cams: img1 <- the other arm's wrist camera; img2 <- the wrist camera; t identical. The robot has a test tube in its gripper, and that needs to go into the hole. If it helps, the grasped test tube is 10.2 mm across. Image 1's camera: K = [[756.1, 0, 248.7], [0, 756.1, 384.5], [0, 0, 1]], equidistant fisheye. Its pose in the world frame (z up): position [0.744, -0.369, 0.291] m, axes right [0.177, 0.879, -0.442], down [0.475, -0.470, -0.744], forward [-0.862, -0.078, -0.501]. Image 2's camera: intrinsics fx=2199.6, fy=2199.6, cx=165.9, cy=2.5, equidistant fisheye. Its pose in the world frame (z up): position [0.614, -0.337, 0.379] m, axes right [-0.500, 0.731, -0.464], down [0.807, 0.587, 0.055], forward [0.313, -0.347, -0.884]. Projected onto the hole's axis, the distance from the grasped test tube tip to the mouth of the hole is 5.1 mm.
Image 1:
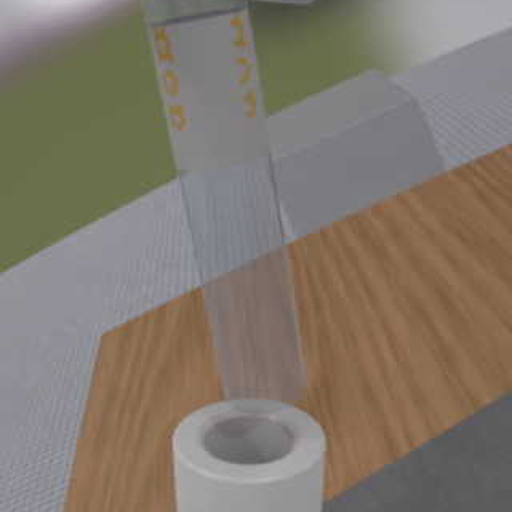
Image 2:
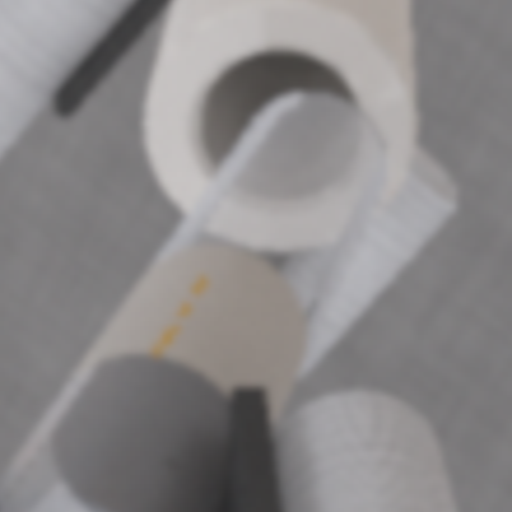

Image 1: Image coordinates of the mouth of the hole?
(249, 435)

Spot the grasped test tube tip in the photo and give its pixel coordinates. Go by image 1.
(266, 392)

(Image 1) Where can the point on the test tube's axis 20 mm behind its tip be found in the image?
(239, 244)

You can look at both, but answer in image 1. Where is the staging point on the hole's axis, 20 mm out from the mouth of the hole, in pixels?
(249, 285)

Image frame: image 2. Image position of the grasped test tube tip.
(317, 158)

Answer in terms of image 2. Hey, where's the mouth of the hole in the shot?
(280, 129)

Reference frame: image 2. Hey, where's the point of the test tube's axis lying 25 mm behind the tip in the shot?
(238, 294)

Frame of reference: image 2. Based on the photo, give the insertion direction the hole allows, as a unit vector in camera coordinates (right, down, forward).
[0.09, -0.31, 0.95]

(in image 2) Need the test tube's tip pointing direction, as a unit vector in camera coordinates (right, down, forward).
[0.25, -0.25, 0.94]

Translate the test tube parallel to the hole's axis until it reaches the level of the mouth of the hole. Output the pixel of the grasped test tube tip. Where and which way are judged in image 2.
(319, 131)

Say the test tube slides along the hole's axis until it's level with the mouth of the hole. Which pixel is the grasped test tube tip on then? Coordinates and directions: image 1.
(265, 427)

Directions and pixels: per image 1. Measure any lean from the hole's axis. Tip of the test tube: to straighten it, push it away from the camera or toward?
Toward

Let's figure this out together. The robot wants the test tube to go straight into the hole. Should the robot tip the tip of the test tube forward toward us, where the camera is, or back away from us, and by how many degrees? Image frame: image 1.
Forward toward us, 4 degrees.

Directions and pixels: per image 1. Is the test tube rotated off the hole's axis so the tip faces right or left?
right

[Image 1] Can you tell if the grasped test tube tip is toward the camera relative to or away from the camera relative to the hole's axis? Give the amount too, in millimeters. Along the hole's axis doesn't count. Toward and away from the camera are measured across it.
2 mm away

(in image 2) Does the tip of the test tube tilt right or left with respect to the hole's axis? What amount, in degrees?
10° right
